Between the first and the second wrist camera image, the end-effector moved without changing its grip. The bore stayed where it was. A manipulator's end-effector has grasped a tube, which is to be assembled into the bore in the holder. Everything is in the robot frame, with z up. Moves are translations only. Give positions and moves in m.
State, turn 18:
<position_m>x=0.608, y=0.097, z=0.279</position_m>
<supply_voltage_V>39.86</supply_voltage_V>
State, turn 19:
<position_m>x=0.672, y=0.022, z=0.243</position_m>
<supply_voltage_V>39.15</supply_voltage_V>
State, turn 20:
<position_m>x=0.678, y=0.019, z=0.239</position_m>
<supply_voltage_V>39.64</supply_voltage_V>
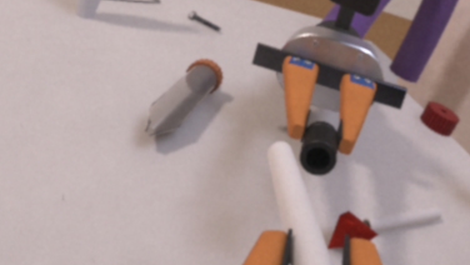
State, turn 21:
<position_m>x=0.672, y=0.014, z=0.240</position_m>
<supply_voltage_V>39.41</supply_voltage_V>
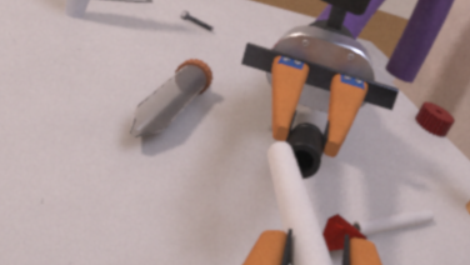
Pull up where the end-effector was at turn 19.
x=0.672, y=0.022, z=0.243
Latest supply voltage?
39.41 V
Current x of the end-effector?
0.672 m
